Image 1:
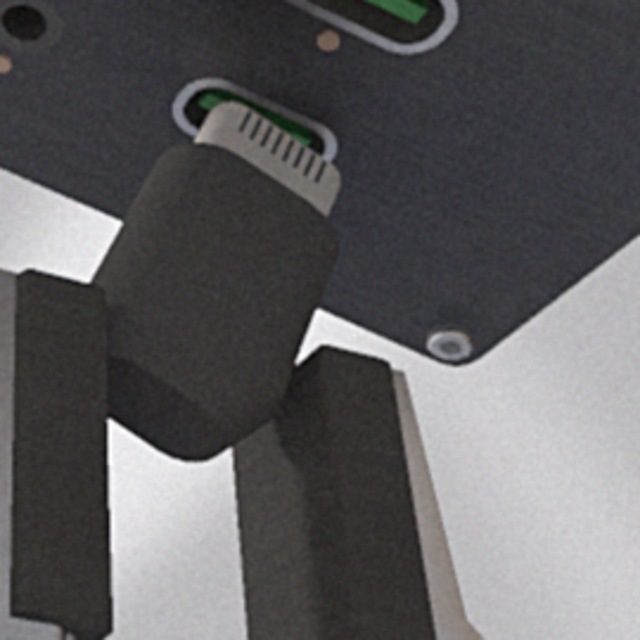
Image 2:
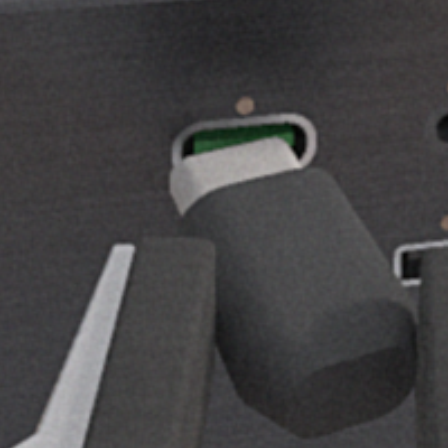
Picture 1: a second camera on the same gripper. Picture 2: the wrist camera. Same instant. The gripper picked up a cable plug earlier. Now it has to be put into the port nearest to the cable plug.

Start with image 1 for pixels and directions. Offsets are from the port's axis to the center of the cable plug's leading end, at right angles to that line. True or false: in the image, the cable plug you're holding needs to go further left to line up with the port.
True

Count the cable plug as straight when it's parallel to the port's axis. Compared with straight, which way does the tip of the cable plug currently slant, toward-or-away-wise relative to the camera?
Away from the camera

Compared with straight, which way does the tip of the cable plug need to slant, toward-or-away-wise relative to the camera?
Toward the camera

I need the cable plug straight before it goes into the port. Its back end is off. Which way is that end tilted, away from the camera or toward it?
Toward the camera.

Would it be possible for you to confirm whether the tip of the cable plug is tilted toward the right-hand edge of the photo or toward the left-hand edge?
It is tilted toward the right-hand edge.
